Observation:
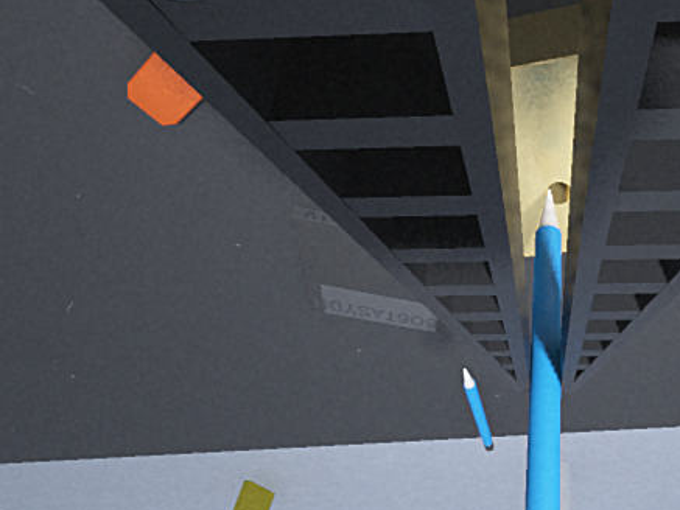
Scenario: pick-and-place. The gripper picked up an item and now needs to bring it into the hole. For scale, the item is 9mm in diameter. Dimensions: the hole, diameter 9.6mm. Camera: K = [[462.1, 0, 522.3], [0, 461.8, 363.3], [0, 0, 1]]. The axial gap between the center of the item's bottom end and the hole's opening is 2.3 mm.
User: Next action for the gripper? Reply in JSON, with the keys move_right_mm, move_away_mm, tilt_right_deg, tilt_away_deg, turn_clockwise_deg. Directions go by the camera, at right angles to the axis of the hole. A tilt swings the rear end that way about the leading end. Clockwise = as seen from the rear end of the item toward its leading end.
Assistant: {"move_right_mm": 3.5, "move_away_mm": 2.9, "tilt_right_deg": 1, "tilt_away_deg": -8, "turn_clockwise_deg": 0}
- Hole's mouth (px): (558, 193)
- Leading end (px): (549, 190)
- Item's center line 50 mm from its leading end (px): (546, 309)
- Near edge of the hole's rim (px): (558, 181)
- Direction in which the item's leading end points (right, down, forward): [0.04, -0.90, 0.43]
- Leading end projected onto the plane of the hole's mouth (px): (549, 186)
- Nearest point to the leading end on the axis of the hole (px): (558, 197)
